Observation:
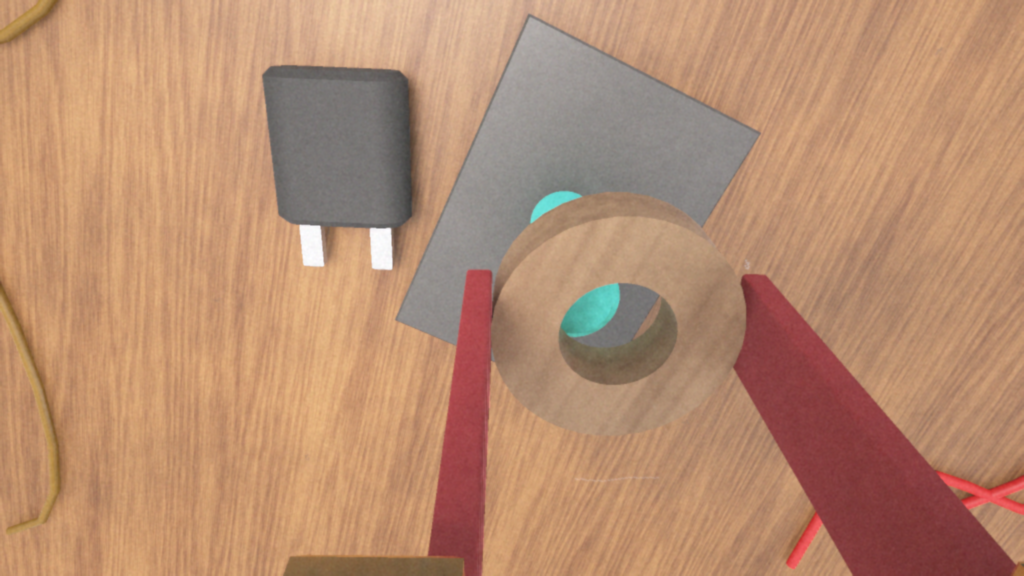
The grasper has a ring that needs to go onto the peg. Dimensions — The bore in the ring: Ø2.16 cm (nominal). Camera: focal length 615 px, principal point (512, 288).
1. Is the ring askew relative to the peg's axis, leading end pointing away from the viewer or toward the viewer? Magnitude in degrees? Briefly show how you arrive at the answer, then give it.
If it were straight, the ring would be seen about 25° from end-on
It's seen about 30° from end-on
Its rear end leans 30 - 25 = 5° away from the viewer, so its leading end points toward the viewer
Final answer: Toward, 5°
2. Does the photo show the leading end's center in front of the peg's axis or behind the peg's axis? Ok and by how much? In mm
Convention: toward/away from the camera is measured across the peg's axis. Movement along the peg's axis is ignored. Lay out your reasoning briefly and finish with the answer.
Leading end at (607, 302), peg at (574, 300)
Gap along the axis ≈ 4.7 mm
Pushed straight on, it lands at (604, 292)
Its miss has a component of 1.5 px toward the viewer
Scale that way ≈ 4.38 px/mm
Offset = 1.5 / 4.38 = 0.3 mm
Final answer: In front, 0.3 mm
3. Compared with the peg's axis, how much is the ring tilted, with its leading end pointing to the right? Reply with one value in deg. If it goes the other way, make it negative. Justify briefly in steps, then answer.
Leading end at (607, 302)
10 mm back along its center line: (615, 327)
If it were straight, that would be at (613, 324)
The difference has a component of 1.3 px to the right
At about 5.45 px/mm, that's 1.3 / 5.45 = 0.2 mm
Its rear end leans asin(0.2 / 10) = 1° that way, so its leading end points to the left
Final answer: -1
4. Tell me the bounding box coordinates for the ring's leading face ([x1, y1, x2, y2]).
[492, 191, 723, 395]
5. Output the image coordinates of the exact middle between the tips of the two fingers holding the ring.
(612, 311)
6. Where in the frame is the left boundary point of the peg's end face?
(538, 307)
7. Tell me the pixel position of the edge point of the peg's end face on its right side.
(611, 292)
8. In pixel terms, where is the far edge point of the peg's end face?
(581, 332)
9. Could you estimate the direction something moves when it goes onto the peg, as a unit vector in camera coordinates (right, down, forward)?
[0.03, -0.39, 0.92]
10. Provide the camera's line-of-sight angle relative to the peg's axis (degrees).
25°
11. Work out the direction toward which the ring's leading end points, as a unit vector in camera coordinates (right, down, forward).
[-0.01, -0.45, 0.89]
